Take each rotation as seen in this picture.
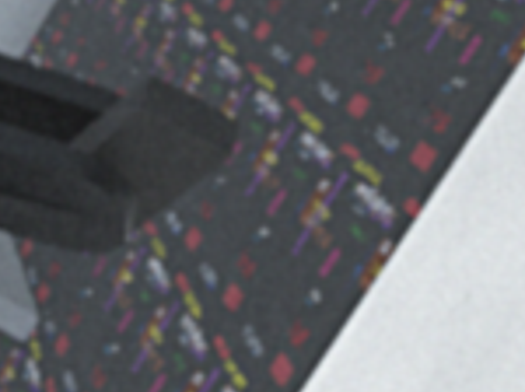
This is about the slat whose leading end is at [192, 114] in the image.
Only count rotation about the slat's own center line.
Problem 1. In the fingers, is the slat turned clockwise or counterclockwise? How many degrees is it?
Counterclockwise, 6°

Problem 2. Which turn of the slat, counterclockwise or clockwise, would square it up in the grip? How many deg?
Clockwise, 6°
